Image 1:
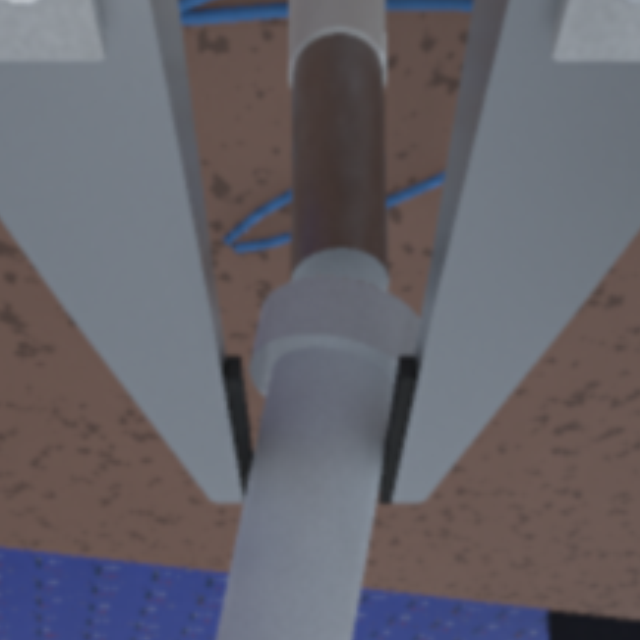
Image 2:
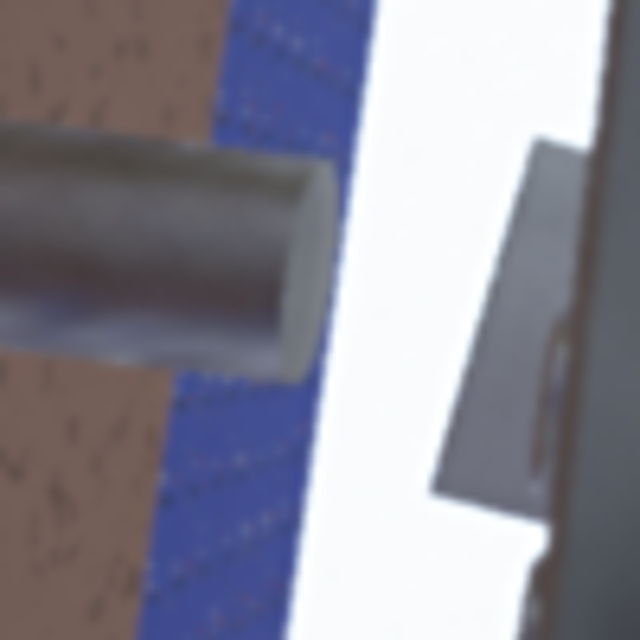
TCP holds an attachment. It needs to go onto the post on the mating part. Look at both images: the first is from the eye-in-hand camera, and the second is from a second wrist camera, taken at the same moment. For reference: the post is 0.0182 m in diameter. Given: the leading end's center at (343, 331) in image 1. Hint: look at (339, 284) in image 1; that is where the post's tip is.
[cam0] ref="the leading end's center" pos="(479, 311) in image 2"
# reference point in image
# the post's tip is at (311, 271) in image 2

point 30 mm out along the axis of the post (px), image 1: (341, 430)
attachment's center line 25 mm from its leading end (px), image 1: (317, 463)
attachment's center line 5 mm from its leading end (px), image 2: (541, 329)
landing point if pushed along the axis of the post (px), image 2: (293, 288)
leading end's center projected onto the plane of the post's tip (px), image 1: (342, 261)
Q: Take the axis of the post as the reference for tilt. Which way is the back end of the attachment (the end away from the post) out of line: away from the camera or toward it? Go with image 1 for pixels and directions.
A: Away from the camera
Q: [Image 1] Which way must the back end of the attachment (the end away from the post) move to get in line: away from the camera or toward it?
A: Toward it
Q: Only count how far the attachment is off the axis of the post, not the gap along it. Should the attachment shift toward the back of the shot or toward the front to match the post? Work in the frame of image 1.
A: Toward the back
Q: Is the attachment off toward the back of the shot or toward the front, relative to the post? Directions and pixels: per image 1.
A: Toward the front
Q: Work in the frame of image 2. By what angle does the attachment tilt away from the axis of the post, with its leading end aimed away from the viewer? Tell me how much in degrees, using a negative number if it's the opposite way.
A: -7
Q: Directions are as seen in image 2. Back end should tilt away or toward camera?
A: toward
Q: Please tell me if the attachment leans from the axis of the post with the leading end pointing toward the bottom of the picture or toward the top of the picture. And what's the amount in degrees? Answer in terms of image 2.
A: 9° up
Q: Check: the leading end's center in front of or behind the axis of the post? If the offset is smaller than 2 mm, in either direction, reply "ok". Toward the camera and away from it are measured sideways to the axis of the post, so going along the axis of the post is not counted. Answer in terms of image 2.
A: in front
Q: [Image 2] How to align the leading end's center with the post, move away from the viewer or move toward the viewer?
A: away
